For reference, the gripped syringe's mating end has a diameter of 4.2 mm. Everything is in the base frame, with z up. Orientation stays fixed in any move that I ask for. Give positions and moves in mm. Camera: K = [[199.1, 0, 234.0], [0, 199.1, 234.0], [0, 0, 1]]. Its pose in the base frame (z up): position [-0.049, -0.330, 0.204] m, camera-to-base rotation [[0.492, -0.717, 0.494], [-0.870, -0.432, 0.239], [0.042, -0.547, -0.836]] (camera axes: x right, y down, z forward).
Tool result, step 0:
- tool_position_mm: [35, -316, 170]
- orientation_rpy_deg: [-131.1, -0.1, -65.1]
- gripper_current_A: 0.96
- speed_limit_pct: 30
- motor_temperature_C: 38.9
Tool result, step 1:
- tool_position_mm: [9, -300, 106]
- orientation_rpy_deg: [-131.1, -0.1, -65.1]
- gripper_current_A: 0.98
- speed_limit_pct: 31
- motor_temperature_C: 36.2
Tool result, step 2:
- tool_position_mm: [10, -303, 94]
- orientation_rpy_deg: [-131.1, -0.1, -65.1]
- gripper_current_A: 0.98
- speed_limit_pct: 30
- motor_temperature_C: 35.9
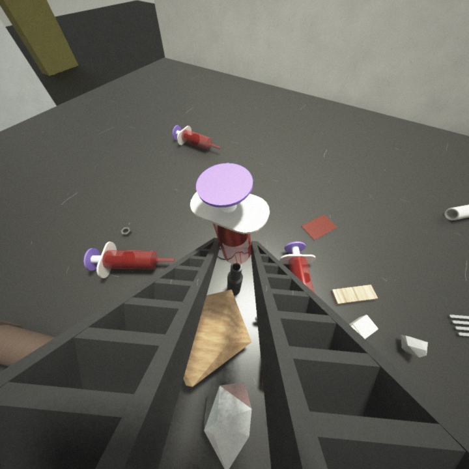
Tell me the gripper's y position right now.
-303 mm
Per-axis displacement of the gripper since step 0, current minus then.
[-25, 13, -76]
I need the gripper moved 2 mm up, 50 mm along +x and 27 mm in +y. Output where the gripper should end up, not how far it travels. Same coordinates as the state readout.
[60, -276, 96]
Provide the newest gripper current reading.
0.98 A
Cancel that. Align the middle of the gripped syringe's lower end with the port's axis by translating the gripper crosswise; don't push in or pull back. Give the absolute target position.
[10, -301, 94]
